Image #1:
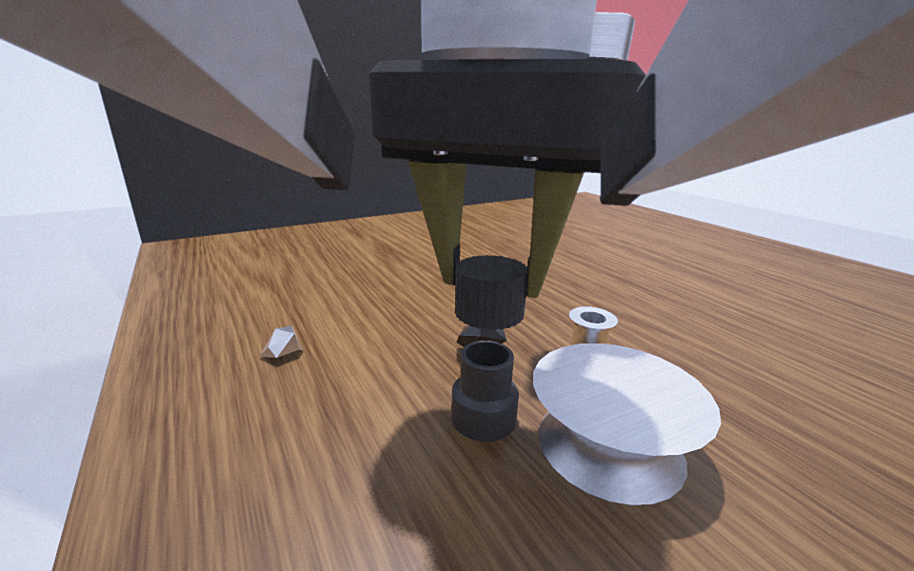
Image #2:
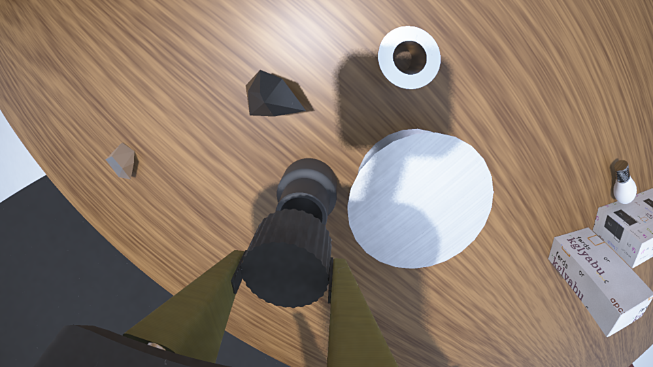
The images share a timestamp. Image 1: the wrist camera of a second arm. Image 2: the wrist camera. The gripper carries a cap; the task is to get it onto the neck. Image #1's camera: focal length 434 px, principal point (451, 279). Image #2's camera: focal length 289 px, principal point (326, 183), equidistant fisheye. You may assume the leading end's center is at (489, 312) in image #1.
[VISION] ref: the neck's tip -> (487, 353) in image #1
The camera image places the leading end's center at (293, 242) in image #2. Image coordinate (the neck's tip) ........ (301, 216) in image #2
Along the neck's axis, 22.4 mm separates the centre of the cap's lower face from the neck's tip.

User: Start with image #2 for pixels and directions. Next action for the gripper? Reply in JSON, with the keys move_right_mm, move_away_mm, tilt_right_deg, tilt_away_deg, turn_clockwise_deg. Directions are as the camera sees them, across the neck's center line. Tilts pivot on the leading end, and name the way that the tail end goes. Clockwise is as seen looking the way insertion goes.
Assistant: {"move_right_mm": 0.4, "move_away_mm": 0.3, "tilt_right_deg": 0, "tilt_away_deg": 0, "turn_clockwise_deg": 0}
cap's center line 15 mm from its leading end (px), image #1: (490, 283)
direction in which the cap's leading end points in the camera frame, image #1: [-0.02, 0.92, 0.39]
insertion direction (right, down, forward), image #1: [-0.02, 0.92, 0.39]
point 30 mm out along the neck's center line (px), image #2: (291, 253)
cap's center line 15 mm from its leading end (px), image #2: (287, 264)
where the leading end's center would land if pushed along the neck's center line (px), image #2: (300, 216)
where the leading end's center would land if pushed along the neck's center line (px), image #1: (486, 353)
